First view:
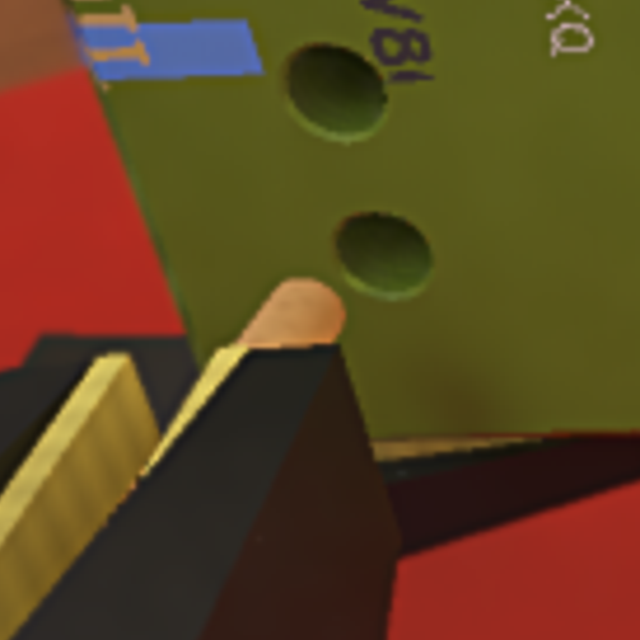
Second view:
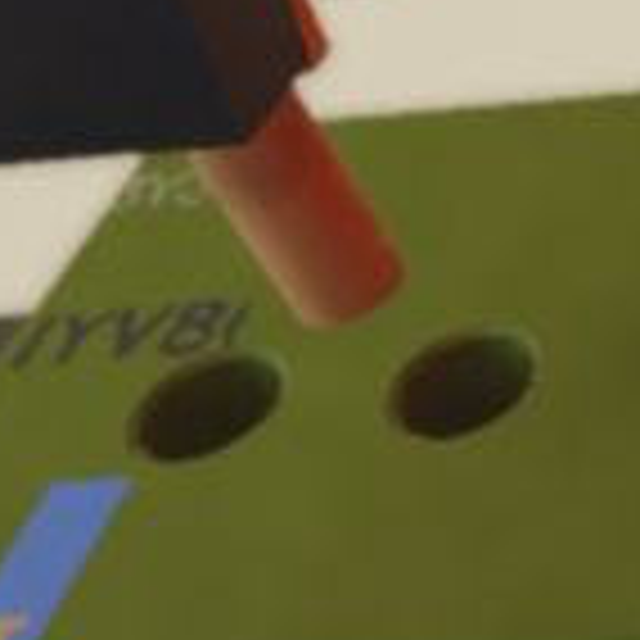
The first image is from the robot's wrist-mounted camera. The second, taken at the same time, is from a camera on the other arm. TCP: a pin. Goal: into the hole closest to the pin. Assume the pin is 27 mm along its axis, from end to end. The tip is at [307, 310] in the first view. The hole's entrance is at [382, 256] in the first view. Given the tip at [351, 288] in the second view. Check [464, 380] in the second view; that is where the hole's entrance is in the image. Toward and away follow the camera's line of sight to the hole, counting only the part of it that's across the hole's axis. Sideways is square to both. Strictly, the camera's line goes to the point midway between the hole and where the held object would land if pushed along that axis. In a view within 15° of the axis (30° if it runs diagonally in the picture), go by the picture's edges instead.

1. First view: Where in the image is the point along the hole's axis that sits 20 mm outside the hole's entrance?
[254, 455]

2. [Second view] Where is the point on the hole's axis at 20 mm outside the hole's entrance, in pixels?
[268, 44]

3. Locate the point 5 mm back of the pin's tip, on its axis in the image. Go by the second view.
[295, 201]

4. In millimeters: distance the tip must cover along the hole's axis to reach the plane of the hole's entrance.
7.9 mm

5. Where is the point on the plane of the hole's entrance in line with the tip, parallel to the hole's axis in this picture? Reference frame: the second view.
[424, 407]

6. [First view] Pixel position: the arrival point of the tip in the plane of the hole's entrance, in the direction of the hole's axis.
[355, 239]
